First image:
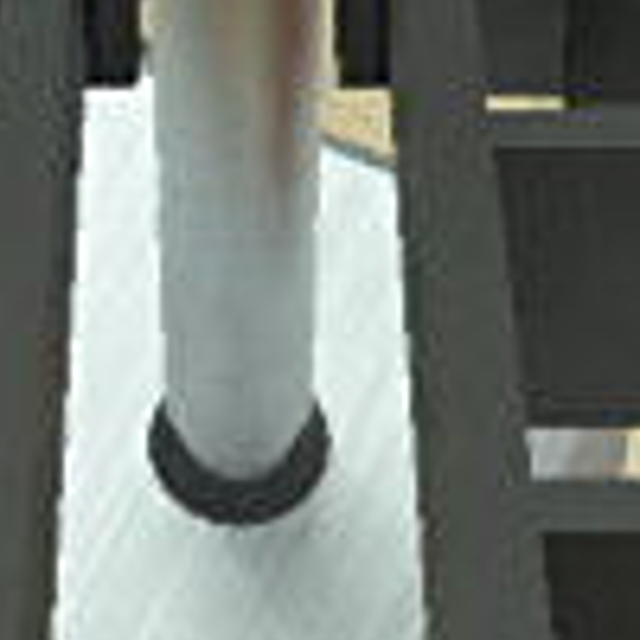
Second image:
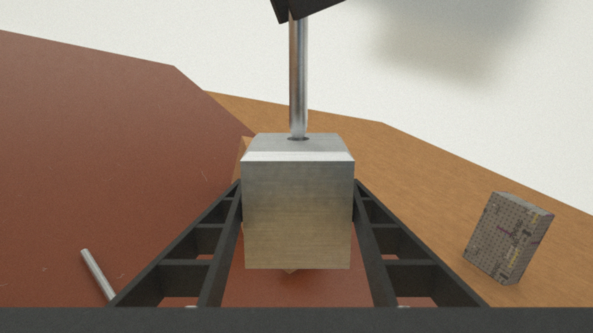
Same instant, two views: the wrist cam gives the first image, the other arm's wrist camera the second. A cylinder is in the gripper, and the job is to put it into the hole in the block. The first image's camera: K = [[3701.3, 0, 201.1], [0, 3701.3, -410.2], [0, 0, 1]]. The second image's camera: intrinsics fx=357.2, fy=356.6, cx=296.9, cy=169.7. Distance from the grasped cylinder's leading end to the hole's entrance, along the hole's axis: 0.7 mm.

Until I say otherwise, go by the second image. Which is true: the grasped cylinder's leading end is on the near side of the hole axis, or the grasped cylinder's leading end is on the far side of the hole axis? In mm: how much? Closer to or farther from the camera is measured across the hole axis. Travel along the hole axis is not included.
0.0 mm
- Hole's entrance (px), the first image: (239, 441)
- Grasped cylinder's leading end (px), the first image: (239, 433)
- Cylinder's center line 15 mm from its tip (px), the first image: (238, 234)
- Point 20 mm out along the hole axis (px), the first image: (237, 170)
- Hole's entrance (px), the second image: (298, 138)
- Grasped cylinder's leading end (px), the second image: (298, 136)
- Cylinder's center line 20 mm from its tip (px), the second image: (298, 72)
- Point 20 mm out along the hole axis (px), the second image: (298, 74)
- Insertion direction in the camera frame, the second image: [0.00, 0.96, 0.29]
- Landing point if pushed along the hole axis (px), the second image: (298, 138)
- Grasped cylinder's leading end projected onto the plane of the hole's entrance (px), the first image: (239, 441)

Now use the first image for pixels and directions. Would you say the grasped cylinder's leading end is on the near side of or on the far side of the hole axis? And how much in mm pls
0.0 mm
